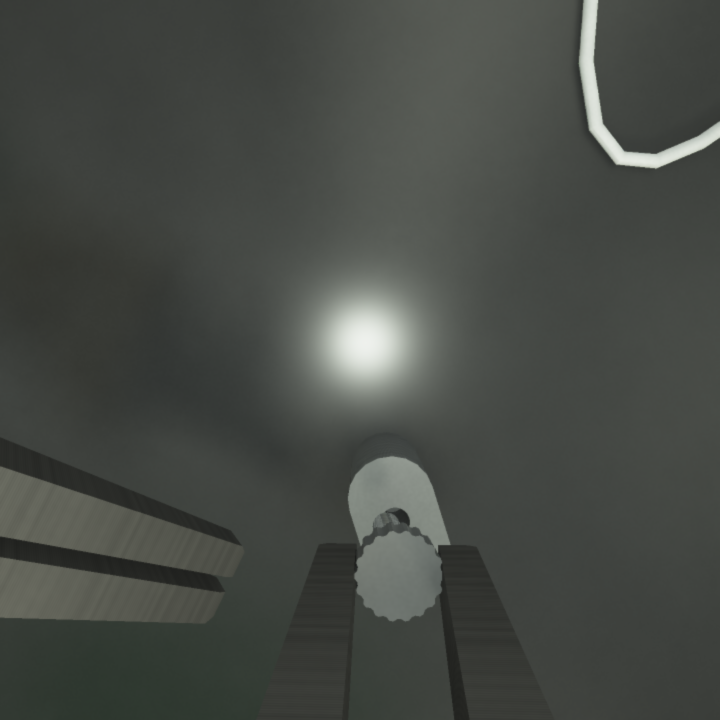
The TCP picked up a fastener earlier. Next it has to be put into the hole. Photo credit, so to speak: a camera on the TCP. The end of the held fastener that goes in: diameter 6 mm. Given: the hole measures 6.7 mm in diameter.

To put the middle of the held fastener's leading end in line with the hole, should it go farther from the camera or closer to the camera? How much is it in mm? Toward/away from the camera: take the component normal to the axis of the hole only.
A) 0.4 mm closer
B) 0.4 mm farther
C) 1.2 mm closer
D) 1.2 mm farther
D
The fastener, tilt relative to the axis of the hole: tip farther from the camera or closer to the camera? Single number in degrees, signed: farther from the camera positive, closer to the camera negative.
+4
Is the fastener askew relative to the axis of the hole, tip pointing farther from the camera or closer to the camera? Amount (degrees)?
farther, 4 degrees
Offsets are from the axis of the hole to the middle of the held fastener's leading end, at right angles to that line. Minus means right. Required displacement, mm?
-2.1 mm
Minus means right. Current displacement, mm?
2.1 mm
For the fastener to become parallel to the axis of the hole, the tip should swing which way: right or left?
right
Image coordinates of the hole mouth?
[395, 522]
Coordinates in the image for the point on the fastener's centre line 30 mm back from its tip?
[397, 568]
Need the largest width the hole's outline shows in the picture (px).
30 px
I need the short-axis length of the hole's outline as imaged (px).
29 px
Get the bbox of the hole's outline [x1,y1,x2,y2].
[380, 507, 409, 536]
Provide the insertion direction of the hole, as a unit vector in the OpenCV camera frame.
[0.00, -0.04, 1.00]
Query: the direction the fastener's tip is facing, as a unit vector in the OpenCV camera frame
[-0.03, 0.04, 1.00]
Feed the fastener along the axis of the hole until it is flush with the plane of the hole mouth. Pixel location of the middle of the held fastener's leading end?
[385, 518]
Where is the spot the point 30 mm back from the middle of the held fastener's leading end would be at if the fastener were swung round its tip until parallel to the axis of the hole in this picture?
[392, 581]
